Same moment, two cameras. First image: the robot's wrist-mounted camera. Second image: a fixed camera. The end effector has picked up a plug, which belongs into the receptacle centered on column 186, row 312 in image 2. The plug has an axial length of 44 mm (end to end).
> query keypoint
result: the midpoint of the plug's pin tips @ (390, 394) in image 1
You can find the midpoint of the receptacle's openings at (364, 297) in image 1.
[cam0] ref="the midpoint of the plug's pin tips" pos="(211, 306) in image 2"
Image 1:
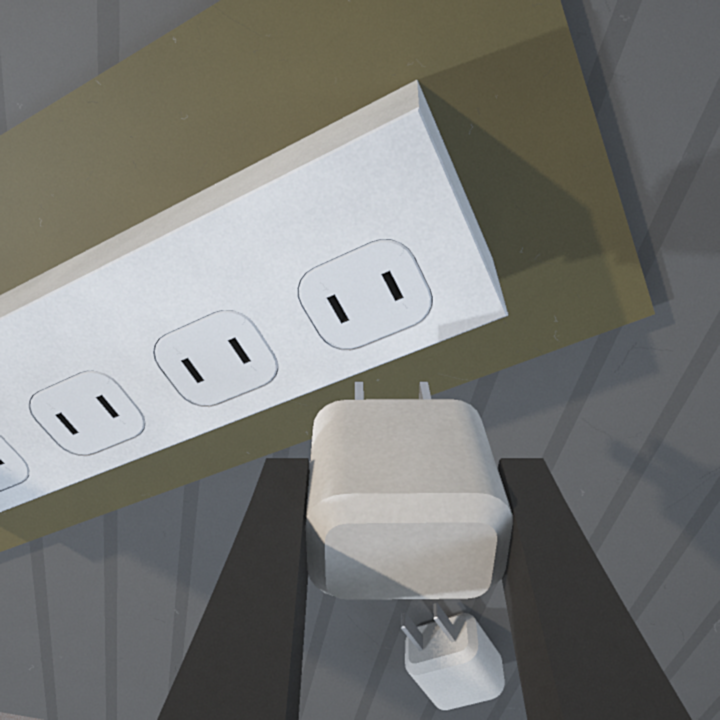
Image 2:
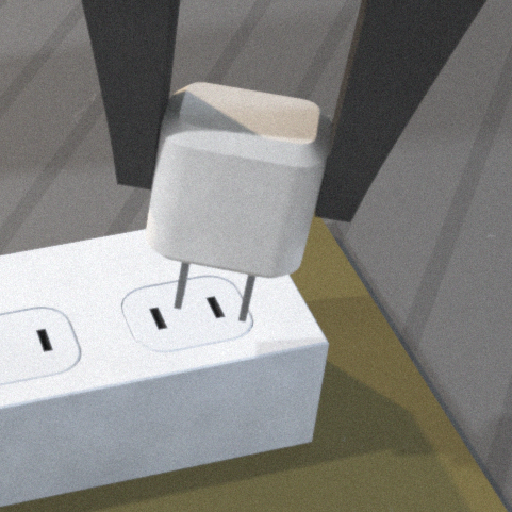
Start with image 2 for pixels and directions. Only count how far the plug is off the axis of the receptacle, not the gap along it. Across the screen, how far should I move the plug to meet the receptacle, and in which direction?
4.8 mm to the left

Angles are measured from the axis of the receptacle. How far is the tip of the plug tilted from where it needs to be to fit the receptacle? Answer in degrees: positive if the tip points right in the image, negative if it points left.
-5°

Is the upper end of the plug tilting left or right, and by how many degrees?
Right, 5 degrees

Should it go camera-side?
No.

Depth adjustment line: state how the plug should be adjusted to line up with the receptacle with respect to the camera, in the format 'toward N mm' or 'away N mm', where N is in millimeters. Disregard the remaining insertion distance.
away 14.2 mm

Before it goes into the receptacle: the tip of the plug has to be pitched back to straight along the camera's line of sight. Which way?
Away from the lens

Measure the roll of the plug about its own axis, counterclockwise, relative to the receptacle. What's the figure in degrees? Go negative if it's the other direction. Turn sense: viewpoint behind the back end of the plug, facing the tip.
-27
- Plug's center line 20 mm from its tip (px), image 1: (397, 455)
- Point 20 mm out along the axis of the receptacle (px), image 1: (358, 346)
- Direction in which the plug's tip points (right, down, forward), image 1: [-0.02, -0.48, 0.88]
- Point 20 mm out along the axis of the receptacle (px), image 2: (191, 239)
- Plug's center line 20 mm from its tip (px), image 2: (227, 224)
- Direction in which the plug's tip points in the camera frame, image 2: [-0.05, 0.72, 0.69]
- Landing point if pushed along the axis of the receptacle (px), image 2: (206, 361)
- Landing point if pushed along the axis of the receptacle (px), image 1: (392, 354)

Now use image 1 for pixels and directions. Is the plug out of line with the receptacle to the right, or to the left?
right

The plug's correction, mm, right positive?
-6.8 mm

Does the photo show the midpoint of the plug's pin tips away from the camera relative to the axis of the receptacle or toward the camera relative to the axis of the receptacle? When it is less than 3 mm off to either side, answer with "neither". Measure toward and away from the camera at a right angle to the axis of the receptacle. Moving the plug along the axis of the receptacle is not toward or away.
Away

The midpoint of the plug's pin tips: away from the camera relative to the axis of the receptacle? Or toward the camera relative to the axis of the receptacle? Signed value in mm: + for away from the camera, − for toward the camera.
13.3
